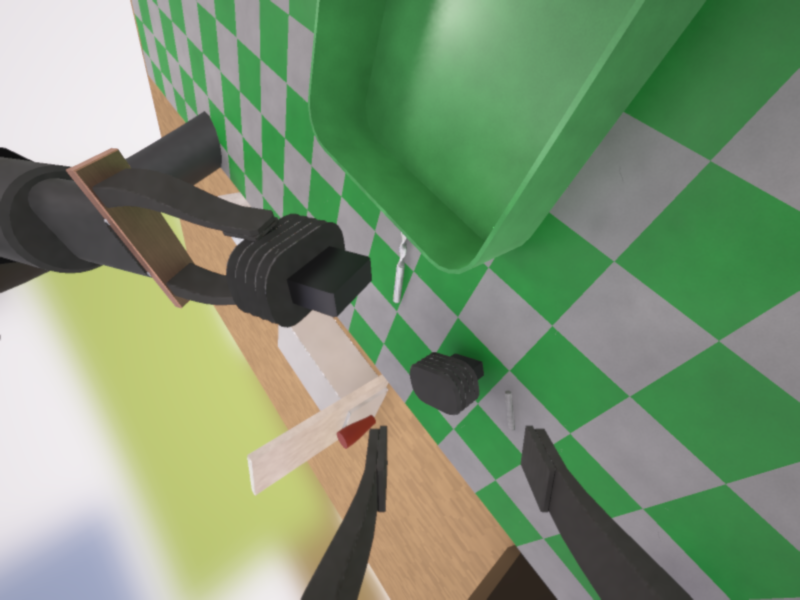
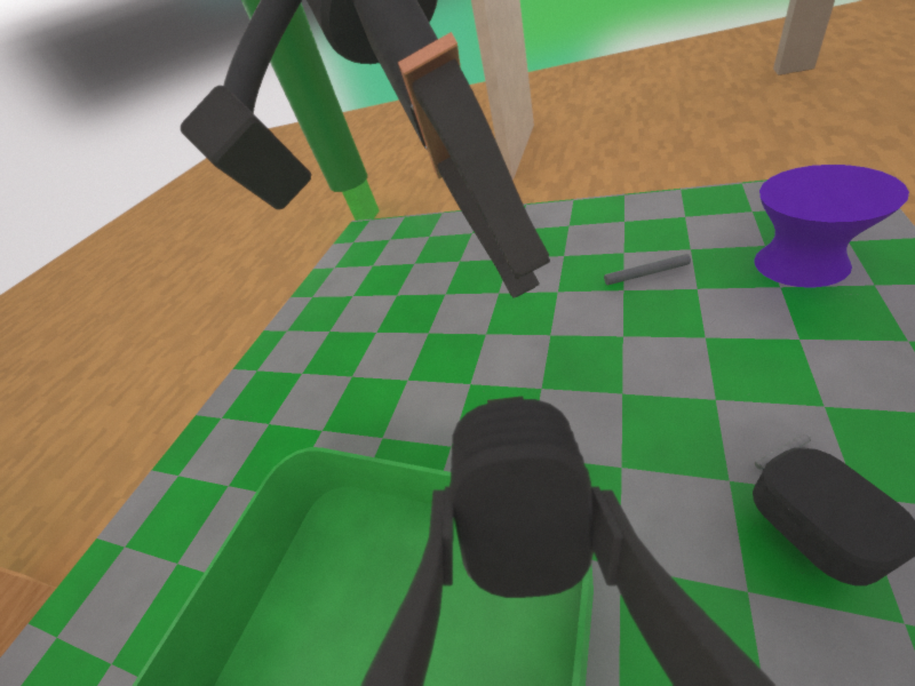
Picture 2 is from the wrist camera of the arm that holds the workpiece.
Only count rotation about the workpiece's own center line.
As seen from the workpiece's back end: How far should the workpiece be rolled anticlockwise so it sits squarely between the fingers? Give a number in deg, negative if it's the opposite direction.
-8
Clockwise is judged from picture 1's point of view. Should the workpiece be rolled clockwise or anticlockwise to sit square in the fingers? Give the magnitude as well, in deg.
anticlockwise, 8°
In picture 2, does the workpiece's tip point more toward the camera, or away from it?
away
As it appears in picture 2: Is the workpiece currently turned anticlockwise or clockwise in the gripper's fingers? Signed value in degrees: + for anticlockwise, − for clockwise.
+8
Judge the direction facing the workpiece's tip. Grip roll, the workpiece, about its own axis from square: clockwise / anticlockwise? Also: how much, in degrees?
clockwise, 8°
